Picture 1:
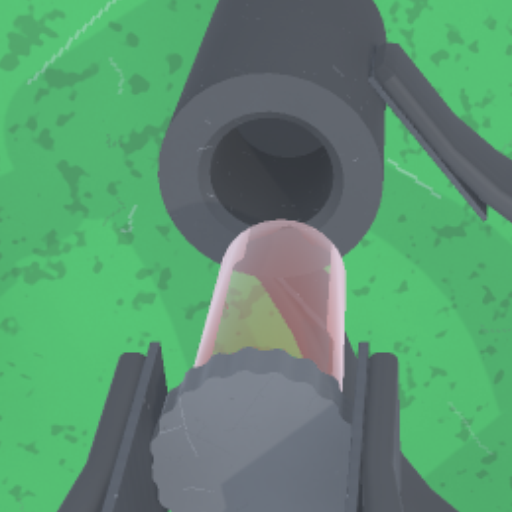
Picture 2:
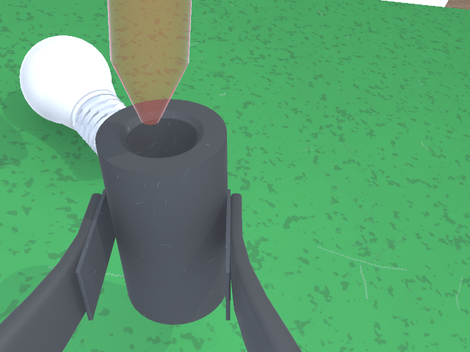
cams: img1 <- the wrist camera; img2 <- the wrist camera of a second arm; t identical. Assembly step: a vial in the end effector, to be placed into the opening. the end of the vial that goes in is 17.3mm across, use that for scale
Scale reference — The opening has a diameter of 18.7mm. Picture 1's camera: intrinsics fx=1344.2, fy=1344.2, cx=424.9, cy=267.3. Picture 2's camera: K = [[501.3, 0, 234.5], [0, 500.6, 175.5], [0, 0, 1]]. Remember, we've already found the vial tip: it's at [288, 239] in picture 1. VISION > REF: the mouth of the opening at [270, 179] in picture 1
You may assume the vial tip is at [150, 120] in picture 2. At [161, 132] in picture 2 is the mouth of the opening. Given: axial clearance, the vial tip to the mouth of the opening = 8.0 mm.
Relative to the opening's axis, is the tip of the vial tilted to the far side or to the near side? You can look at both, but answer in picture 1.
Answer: Far side
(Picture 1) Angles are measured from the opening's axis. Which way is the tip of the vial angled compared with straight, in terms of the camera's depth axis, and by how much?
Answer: Away from the camera, 7.2°
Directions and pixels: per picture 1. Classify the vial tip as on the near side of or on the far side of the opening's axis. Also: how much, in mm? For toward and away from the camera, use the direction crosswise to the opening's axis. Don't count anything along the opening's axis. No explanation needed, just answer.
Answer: 5 mm to the far side
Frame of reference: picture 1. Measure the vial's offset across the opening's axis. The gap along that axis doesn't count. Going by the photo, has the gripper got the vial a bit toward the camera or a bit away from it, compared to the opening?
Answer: A bit away from the camera, 5 mm.
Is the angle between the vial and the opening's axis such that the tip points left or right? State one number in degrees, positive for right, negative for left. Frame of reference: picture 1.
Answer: -0.1
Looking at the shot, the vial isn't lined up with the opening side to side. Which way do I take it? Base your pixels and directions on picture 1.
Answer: Left
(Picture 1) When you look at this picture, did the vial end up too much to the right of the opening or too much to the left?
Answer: right
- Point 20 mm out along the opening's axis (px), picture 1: [258, 240]
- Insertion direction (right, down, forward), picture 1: [-0.02, -0.48, 0.88]
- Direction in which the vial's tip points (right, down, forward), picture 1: [-0.04, -0.37, 0.93]
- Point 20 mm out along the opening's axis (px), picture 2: [153, 62]
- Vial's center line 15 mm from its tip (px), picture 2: [150, 61]
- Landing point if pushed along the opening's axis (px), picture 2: [153, 147]
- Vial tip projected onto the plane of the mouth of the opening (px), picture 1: [292, 215]
